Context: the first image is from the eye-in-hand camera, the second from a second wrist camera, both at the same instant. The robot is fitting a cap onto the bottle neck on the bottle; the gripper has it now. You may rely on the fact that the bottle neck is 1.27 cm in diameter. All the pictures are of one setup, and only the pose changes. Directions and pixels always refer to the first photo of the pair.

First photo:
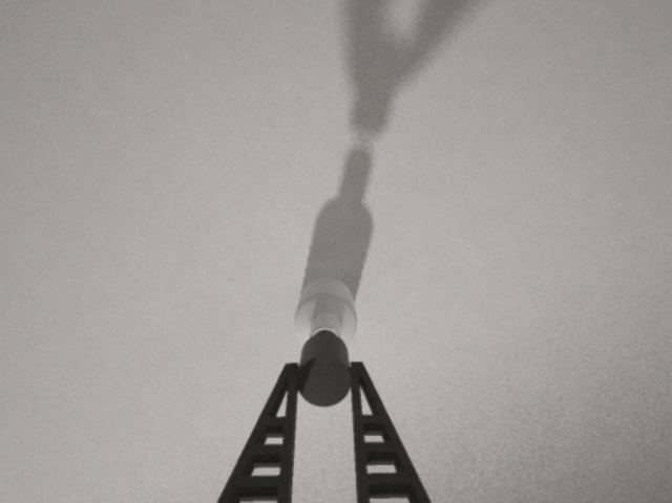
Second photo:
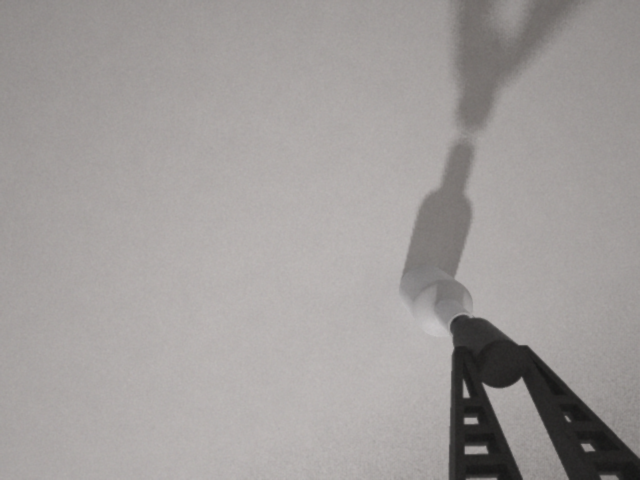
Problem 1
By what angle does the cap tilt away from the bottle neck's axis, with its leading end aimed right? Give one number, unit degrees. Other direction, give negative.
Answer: 0.0
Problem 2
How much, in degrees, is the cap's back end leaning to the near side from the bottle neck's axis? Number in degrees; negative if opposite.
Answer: 0.0

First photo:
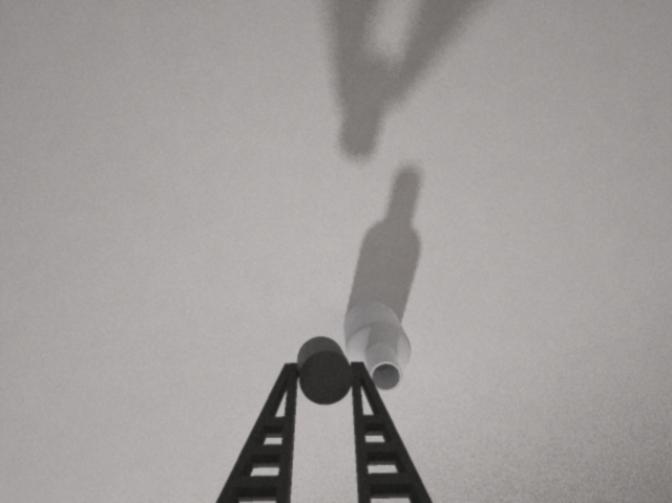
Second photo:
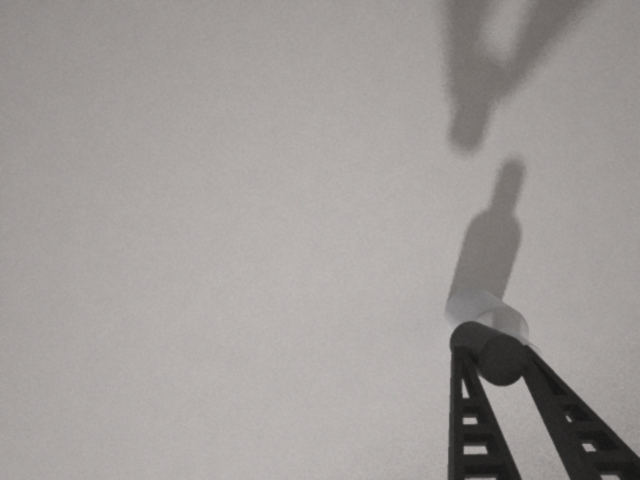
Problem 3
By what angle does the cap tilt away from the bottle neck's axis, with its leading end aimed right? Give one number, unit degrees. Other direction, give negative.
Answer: -7.3
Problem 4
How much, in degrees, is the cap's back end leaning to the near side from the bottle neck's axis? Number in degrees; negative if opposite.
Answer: 7.2

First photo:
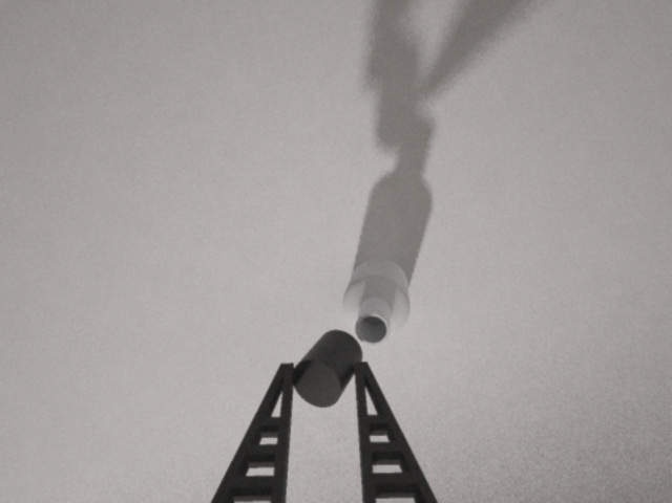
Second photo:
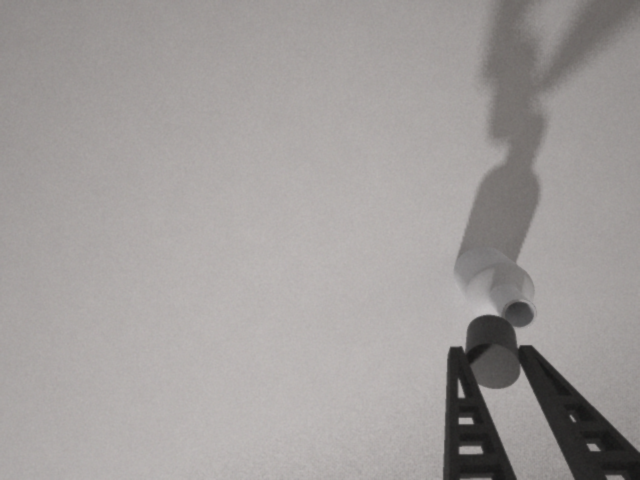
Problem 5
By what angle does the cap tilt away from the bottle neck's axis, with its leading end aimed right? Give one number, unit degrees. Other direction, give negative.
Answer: 12.7
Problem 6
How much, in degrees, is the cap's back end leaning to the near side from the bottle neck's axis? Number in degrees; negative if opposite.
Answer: -8.1

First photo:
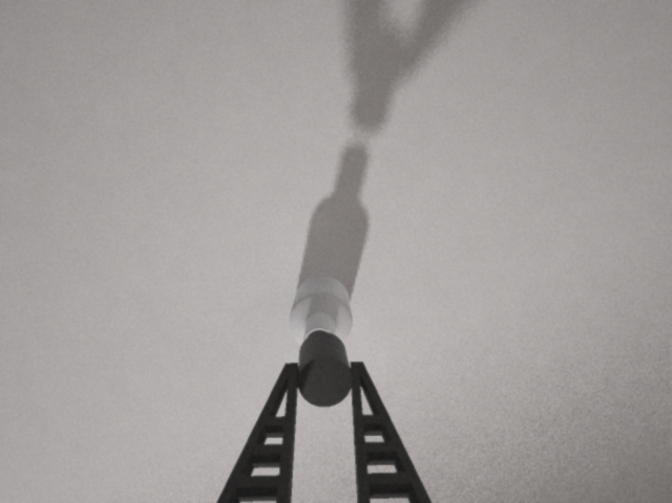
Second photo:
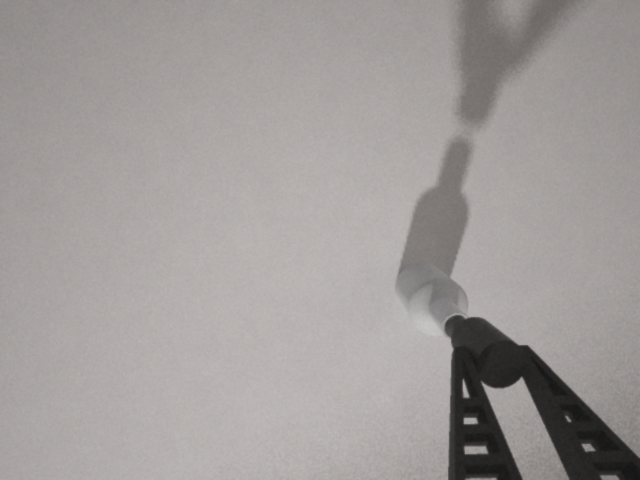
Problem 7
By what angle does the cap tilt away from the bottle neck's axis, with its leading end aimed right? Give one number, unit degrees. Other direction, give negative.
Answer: -3.0
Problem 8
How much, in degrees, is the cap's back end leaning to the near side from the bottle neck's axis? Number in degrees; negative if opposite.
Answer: 0.2

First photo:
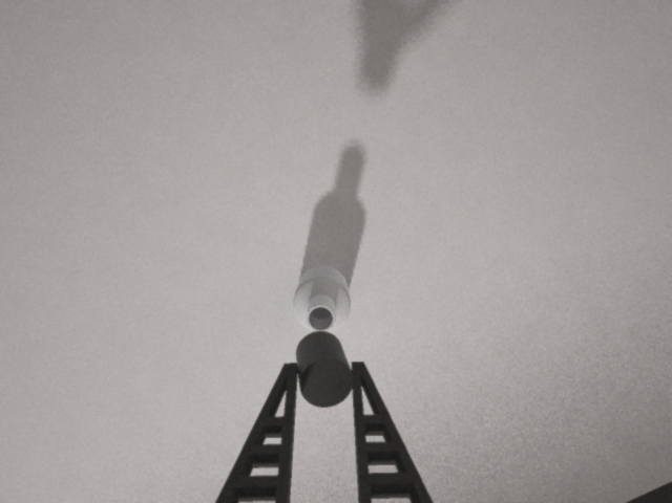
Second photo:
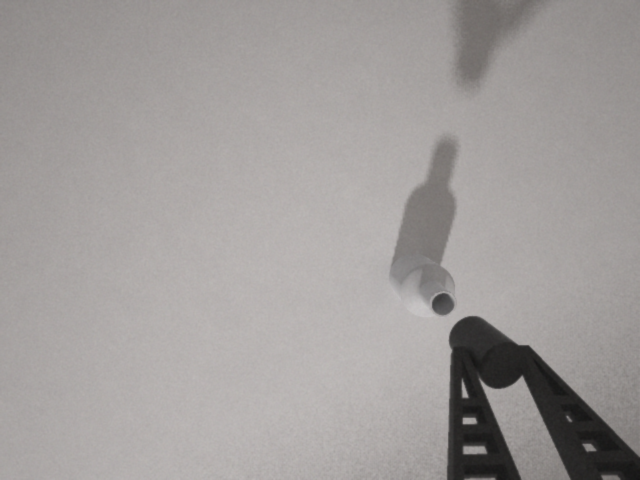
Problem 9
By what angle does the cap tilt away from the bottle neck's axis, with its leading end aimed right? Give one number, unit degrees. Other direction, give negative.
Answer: -8.2
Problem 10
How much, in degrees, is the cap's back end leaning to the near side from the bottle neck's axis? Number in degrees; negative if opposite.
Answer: -4.5

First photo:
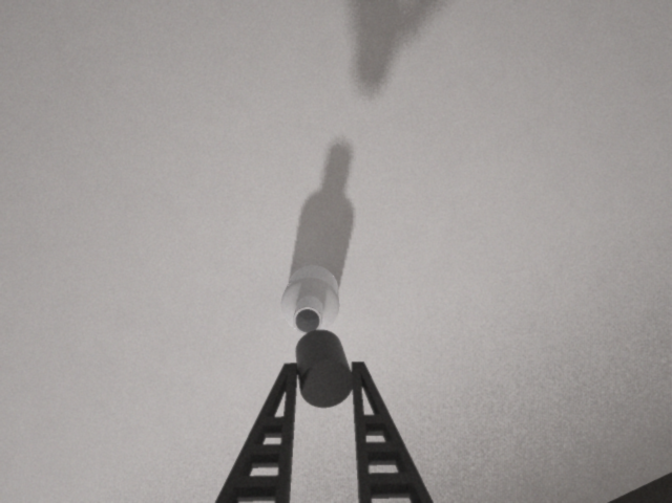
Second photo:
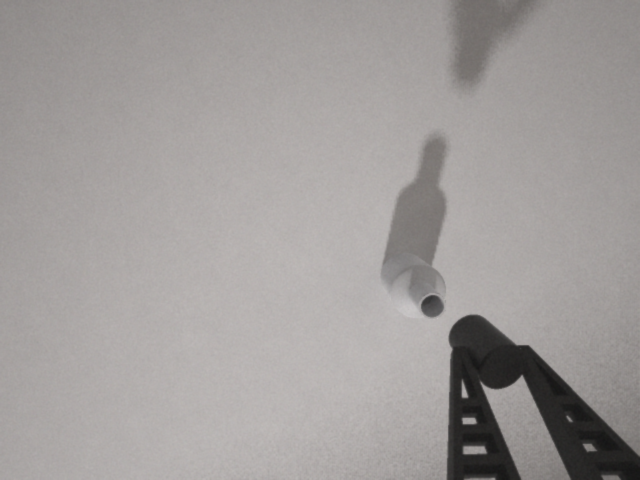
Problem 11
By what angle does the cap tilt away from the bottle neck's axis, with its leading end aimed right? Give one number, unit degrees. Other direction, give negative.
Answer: -9.1
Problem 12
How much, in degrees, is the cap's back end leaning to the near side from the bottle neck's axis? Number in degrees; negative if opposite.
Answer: -7.1
